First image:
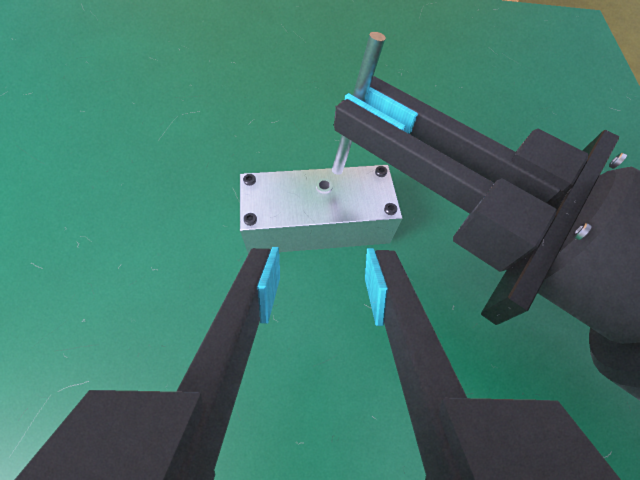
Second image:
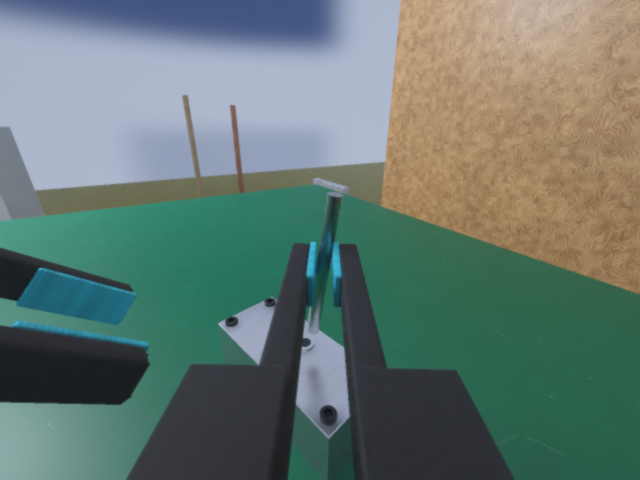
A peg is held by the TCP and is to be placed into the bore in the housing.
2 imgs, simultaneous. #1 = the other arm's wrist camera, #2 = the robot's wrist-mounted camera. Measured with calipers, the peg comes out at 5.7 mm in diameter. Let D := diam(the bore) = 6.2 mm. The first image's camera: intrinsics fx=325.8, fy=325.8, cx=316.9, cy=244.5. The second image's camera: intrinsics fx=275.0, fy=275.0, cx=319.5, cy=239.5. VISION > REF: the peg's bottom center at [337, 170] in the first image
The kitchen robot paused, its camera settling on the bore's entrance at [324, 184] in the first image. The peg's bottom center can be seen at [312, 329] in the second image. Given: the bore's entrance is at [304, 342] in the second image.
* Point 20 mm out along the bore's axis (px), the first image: [326, 159]
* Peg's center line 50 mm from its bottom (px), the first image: [364, 78]
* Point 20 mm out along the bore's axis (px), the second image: [304, 309]
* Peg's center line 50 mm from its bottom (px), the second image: [328, 233]
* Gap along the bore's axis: 11.7 mm
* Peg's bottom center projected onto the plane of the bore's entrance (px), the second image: [312, 349]
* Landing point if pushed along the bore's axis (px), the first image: [335, 184]
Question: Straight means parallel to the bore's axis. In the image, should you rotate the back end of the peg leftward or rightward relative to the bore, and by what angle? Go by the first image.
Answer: Leftward, 7°
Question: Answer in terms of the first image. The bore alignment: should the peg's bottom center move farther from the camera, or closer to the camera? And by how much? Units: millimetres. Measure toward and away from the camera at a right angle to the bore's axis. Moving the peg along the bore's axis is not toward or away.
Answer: Closer, 0.9 mm
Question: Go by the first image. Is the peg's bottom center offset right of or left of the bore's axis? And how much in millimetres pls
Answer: Right, 5.9 mm
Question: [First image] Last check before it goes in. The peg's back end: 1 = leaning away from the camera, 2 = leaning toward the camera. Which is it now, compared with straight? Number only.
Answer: 1
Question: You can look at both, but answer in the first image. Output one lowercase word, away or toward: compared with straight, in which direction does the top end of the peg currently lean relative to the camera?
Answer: away
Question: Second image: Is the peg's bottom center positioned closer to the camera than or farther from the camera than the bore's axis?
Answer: Closer
